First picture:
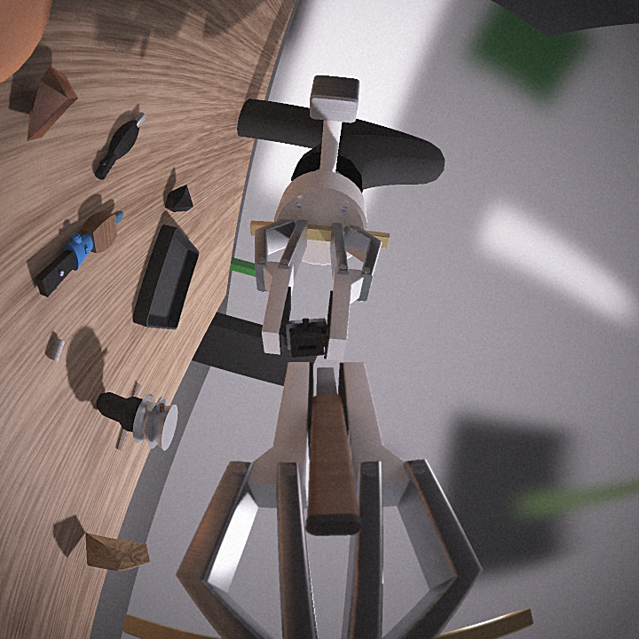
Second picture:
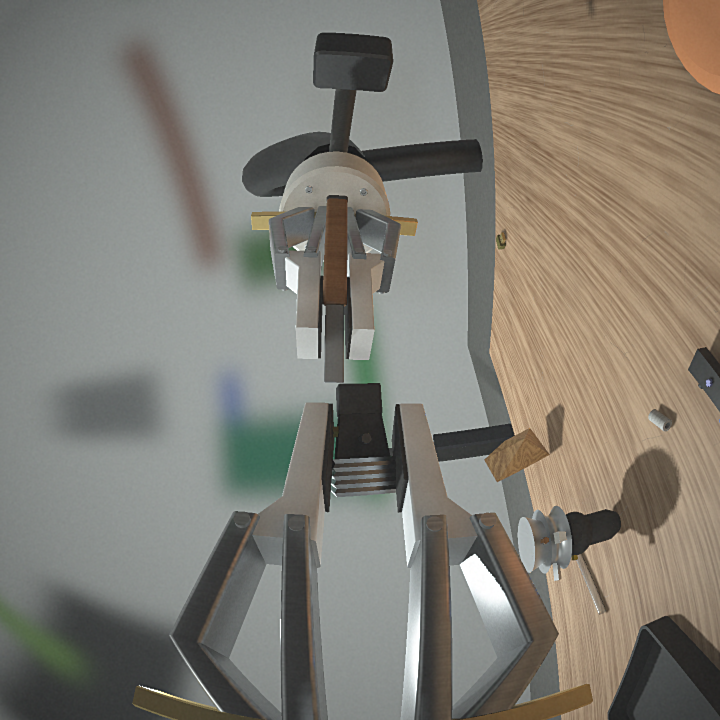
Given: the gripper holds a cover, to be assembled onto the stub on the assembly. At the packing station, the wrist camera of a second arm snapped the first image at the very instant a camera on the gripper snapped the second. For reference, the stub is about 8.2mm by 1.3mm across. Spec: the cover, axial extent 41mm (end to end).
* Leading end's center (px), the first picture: x=307, y=347
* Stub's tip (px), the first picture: x=325, y=368
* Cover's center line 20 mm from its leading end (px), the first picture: x=307, y=338
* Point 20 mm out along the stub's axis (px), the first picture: x=324, y=356
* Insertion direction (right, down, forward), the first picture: [0.00, 0.18, -0.98]
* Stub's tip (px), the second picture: x=333, y=382
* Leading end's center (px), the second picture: x=357, y=385
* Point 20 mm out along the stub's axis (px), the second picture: x=333, y=431
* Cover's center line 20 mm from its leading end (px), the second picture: x=360, y=437
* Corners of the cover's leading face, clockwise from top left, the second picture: x=338, y=383, x=381, y=382, x=375, y=387, x=335, y=388
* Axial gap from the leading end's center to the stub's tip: 3.3 mm
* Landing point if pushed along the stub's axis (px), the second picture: x=357, y=377
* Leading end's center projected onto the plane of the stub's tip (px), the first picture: x=306, y=349
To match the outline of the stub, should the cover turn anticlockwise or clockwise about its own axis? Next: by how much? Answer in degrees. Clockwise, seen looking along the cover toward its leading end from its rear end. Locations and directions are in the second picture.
4 deg anticlockwise
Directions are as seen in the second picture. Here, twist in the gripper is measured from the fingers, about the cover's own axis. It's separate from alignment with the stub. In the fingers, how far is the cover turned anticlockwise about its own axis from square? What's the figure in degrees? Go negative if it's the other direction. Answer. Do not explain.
-10
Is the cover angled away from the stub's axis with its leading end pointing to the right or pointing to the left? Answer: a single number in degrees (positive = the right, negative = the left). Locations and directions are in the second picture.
-2
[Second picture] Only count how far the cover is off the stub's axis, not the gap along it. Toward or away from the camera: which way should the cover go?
Away from the camera
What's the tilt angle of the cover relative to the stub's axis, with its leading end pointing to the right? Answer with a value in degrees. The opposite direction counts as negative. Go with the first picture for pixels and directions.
3
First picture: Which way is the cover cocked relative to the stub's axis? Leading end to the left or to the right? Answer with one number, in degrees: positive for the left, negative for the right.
-3
